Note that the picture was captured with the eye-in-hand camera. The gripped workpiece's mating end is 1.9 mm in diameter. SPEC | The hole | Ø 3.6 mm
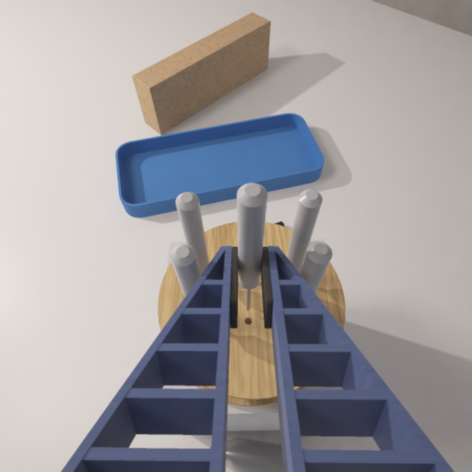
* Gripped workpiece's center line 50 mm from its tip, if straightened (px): (249, 259)
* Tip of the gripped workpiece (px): (247, 310)
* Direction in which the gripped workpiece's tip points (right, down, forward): [0.01, 0.53, 0.85]
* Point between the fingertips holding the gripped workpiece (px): (249, 259)
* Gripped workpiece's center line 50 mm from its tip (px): (249, 259)
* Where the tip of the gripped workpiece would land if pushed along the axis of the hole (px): (247, 312)
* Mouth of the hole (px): (248, 321)
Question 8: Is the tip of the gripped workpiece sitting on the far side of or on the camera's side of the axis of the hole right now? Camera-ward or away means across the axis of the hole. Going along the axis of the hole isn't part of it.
Far side
